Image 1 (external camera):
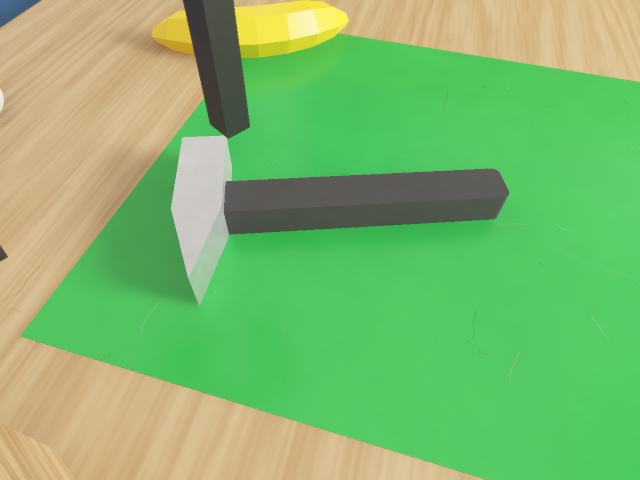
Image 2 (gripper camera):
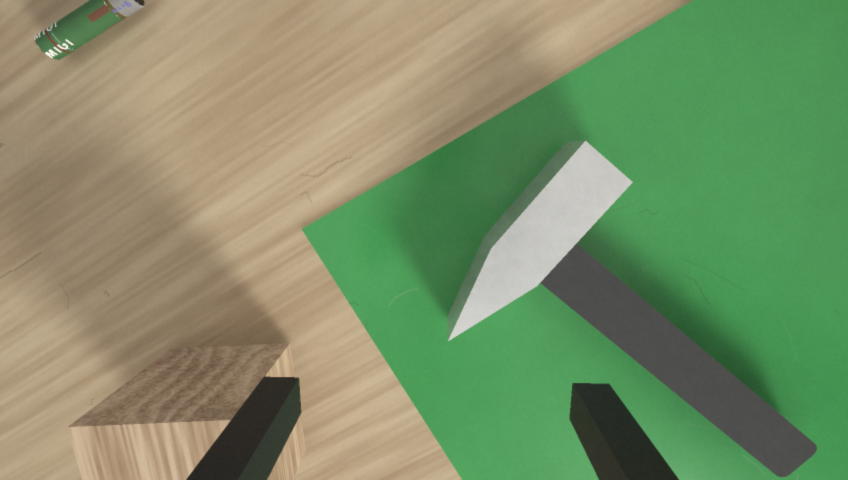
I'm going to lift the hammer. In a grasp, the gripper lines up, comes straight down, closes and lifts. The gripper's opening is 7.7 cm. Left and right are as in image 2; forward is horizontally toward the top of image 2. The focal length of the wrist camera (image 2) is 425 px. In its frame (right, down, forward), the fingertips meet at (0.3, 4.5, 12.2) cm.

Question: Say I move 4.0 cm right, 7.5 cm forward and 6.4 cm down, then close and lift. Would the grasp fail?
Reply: Yes.

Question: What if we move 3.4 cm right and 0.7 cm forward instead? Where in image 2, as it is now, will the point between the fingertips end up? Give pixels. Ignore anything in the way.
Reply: (555, 373)

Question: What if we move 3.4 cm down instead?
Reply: (434, 342)
